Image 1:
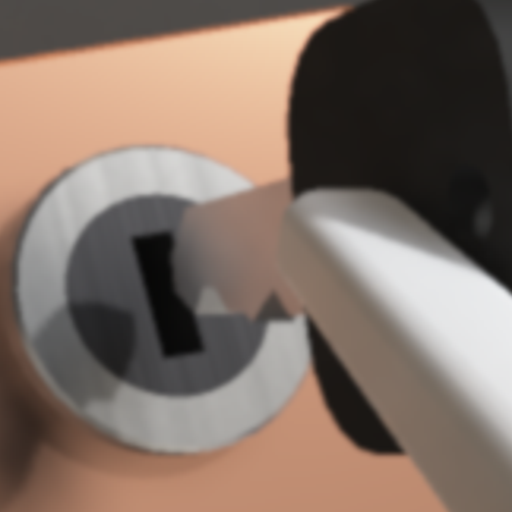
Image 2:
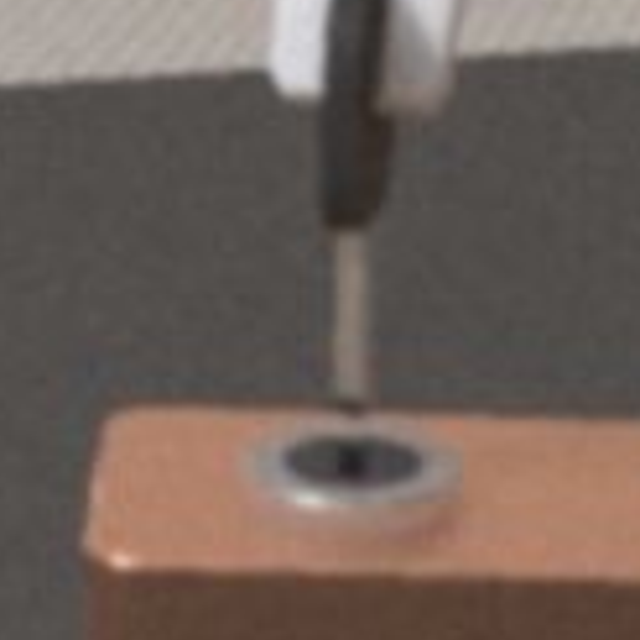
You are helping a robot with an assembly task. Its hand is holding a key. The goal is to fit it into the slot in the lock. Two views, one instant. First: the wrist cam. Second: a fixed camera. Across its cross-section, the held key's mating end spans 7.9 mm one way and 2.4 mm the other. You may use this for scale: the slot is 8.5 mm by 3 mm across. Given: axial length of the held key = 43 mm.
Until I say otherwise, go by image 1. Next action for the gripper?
Tilt the key's tail end 3 degrees toward the top of the picture, pivoting on its tip. Roll it 9 degrees anticlockwise, as seen from its tail end. Move the key 1 mm toward the bottom of the picture. Then guide it straight in.

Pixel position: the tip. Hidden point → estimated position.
[191, 272]

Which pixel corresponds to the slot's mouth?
[167, 294]

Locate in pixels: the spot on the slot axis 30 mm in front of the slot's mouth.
[362, 221]

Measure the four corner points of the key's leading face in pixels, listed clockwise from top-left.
[172, 254], [208, 254], [211, 290], [175, 290]

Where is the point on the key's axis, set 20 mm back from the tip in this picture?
[330, 242]

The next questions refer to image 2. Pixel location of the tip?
[354, 414]

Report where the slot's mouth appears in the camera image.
[353, 461]

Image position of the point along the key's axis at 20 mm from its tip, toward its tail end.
[357, 211]

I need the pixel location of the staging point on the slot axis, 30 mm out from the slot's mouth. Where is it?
[361, 163]

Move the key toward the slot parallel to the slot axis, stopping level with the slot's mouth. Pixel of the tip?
[353, 464]

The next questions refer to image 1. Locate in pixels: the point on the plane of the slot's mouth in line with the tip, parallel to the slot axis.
[164, 283]

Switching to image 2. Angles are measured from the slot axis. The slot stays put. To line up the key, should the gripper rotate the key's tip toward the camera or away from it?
Rotate the tip 3° away from the camera.

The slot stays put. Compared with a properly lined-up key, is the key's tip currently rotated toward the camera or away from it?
The tip is rotated 3° toward the camera.
